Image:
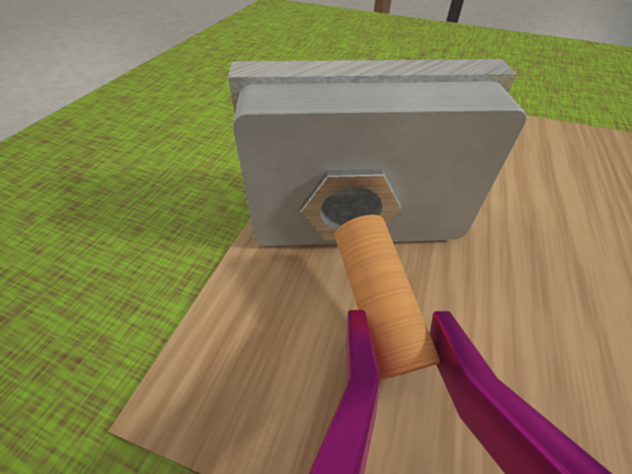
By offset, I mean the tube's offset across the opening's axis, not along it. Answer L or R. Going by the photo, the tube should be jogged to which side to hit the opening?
L

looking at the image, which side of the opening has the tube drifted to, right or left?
right

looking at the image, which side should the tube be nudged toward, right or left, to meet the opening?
left

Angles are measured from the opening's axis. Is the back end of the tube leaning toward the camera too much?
No

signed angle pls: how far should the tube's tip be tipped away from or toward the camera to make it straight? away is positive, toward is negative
+16.8°

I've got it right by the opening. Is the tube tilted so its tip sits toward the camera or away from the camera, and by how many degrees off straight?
Tip toward the camera, 16.8°

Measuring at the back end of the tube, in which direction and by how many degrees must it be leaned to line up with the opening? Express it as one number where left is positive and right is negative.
+8.5°
